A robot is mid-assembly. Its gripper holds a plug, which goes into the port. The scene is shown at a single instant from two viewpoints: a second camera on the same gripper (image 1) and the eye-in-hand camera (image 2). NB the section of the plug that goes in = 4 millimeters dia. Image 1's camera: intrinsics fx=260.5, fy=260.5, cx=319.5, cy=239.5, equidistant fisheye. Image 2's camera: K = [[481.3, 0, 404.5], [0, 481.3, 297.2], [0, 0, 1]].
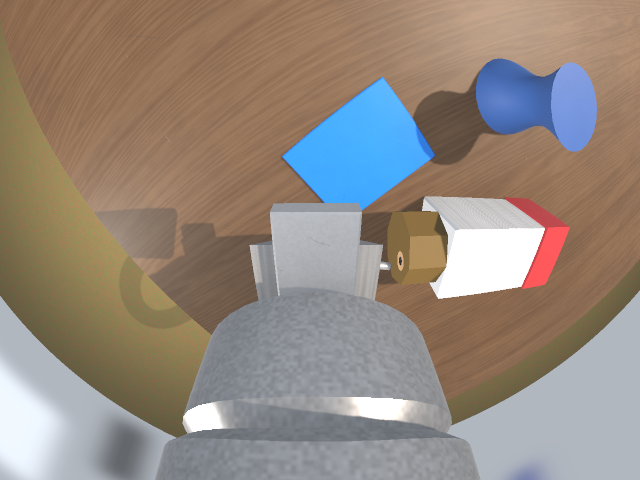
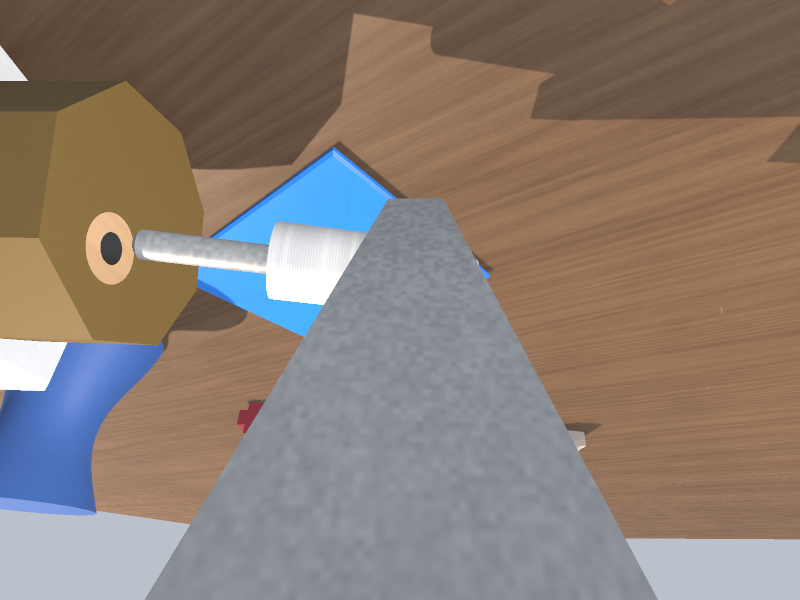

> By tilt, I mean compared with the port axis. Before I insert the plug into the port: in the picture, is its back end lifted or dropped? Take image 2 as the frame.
Dropped
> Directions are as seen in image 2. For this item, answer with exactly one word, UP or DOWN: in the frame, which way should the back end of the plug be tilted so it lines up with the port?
UP
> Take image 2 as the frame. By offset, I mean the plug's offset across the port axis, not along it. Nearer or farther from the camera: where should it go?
farther
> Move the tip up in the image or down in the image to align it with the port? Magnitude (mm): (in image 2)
Down, 0.7 mm
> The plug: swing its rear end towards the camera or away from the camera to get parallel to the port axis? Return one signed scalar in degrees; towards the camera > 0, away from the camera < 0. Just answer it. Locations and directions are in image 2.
8
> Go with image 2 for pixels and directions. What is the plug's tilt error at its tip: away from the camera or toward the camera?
The tip is off by 8° toward the camera.
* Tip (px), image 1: (390, 266)
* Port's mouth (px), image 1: (400, 260)
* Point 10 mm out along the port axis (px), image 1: (381, 261)
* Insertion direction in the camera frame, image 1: [1.00, -0.03, 0.02]
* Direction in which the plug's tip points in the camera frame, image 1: [0.99, 0.12, 0.11]
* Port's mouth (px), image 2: (111, 248)
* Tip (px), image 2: (137, 243)
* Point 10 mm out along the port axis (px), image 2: (181, 250)
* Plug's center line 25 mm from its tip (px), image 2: (326, 266)
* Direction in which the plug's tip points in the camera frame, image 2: [-0.99, -0.11, -0.09]
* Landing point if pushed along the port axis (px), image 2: (98, 242)
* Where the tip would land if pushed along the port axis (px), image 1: (400, 265)
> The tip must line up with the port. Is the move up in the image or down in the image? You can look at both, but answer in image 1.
Up
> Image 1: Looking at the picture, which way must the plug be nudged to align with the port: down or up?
Up
